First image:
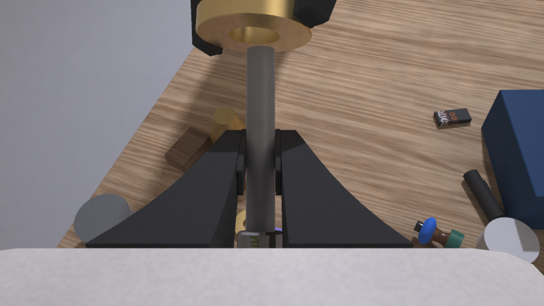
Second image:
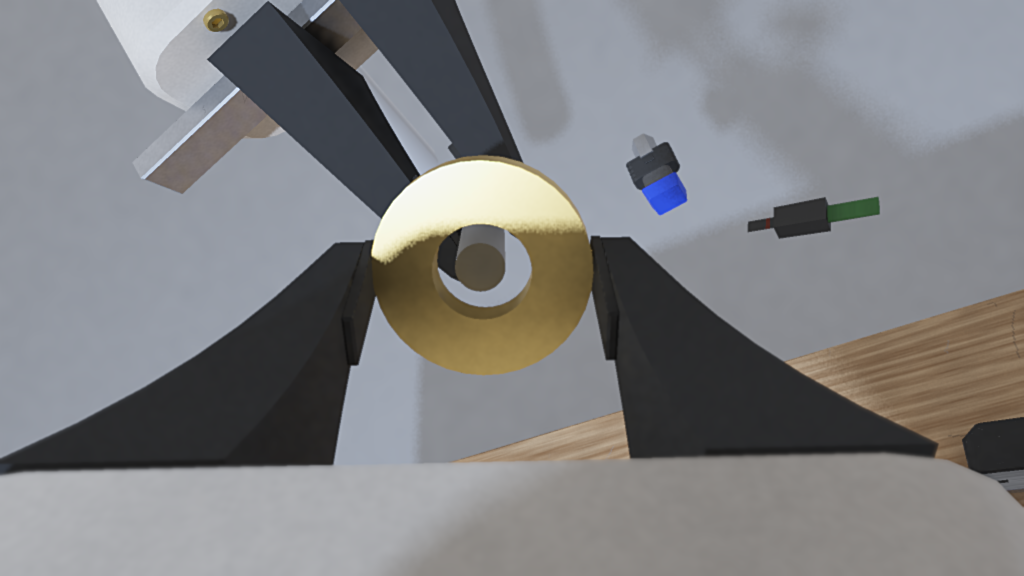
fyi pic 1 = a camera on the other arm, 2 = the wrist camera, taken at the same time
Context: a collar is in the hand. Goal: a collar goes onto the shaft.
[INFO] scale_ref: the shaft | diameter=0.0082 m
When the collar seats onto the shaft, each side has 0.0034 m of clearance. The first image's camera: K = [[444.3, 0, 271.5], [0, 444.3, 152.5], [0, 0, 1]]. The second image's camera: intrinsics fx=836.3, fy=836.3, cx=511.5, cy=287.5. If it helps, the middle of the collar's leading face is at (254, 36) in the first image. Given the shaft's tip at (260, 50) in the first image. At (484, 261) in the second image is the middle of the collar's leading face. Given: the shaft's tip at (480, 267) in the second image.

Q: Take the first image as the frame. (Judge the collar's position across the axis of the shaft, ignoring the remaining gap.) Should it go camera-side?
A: No.
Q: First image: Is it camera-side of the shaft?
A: Yes.
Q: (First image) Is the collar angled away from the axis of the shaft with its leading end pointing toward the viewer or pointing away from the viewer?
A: Away
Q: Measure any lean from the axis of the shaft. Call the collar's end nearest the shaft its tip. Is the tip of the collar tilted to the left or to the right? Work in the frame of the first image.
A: The tip is tilted to the left.
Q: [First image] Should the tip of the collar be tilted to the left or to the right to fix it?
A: The tip should be tilted to the right.
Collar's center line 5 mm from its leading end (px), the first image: (254, 19)
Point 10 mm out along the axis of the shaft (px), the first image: (260, 16)
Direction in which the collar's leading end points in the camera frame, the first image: [-0.04, 1.00, -0.07]
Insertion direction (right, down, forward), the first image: [0.00, 1.00, -0.10]
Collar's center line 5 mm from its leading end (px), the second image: (482, 270)
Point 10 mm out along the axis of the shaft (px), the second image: (478, 285)
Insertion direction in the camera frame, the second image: [-0.01, -0.29, 0.96]
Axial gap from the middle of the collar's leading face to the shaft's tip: 3.9 mm
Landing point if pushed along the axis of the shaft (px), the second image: (485, 255)
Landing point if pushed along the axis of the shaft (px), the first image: (254, 49)
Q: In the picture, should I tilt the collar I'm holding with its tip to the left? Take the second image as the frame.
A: Yes
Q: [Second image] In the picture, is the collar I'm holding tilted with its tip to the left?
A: No
